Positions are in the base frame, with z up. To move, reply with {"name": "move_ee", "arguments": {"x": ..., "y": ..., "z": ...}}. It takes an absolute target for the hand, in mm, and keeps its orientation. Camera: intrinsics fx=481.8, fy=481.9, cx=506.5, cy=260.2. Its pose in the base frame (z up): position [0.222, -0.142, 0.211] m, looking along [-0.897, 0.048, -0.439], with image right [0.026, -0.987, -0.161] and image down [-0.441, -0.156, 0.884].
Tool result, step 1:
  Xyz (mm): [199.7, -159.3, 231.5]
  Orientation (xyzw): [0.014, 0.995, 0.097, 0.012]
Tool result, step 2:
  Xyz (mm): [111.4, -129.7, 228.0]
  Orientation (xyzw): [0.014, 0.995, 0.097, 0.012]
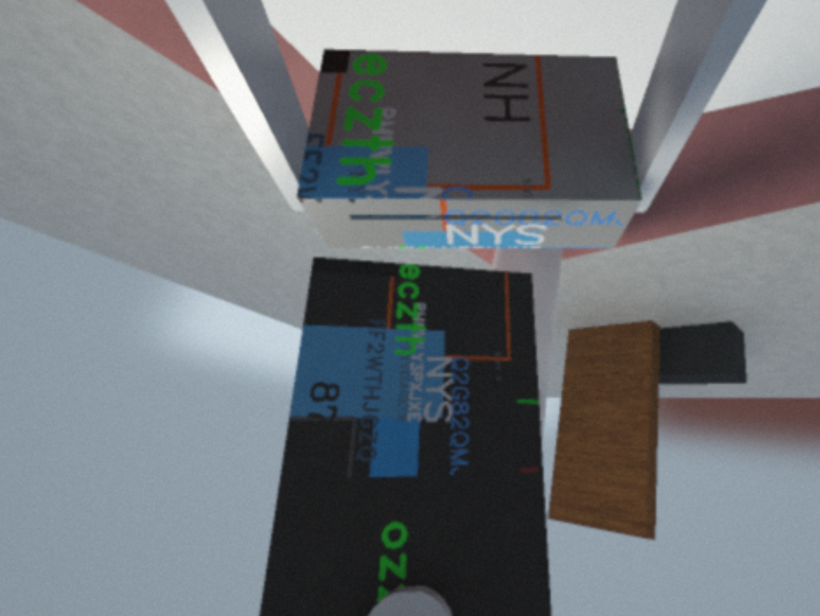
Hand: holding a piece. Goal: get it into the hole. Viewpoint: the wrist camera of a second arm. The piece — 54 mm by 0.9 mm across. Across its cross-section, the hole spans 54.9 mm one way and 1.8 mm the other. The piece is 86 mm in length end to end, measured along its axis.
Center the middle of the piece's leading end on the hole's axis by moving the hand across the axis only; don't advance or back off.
{"name": "move_ee", "arguments": {"x": 111.9, "y": -136.8, "z": 226.6}}
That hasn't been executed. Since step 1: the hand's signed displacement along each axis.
[-88.3, 29.6, -3.5]
